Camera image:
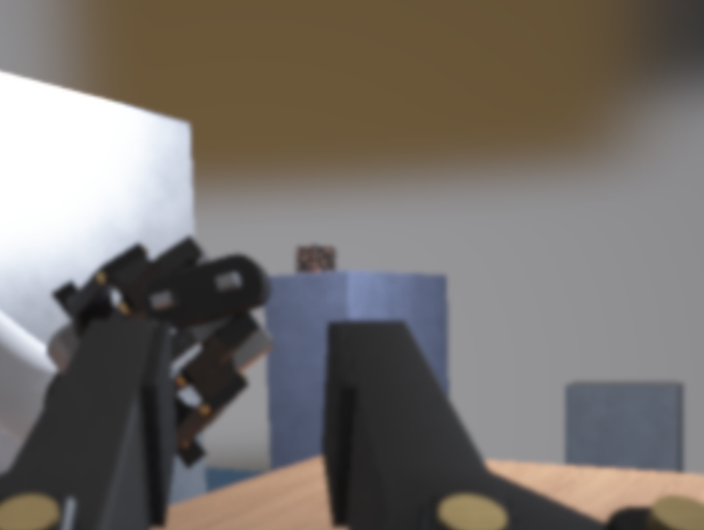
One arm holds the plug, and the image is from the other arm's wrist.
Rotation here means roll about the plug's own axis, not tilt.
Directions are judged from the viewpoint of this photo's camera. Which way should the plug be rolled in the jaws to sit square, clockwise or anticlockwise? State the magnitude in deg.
22° anticlockwise
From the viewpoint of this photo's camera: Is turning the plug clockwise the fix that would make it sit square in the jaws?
no
